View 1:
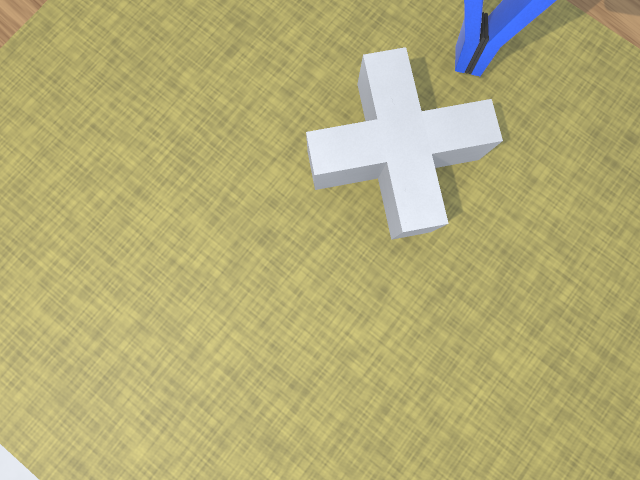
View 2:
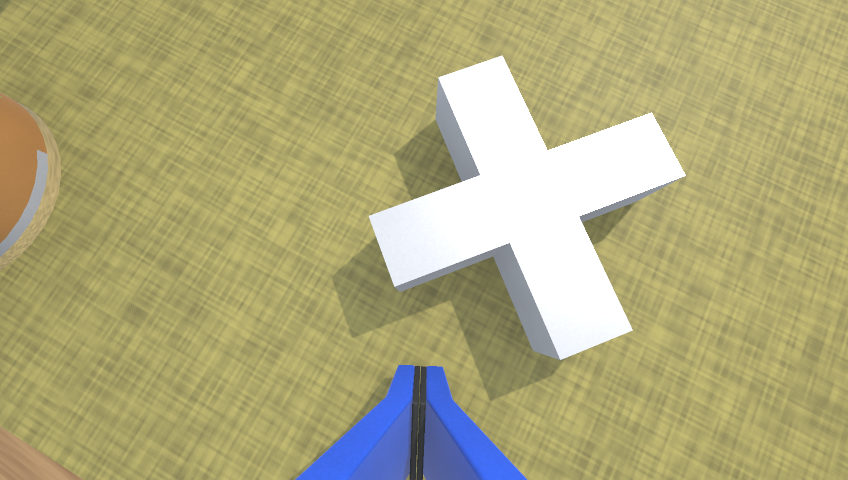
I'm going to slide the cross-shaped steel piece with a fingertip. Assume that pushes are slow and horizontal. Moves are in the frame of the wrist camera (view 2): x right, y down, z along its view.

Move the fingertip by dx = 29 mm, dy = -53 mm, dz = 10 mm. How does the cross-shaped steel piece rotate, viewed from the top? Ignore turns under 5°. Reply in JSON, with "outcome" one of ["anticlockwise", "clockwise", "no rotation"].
{"outcome": "no rotation"}

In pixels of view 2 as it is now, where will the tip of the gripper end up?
(505, 231)

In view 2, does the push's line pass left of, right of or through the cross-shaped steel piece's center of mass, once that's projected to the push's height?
Through it

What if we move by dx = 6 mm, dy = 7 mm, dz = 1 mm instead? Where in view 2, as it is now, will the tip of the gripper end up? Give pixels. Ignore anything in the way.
(437, 420)

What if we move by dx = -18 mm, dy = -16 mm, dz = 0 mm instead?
(360, 349)

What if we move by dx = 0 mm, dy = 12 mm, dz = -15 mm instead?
(418, 469)
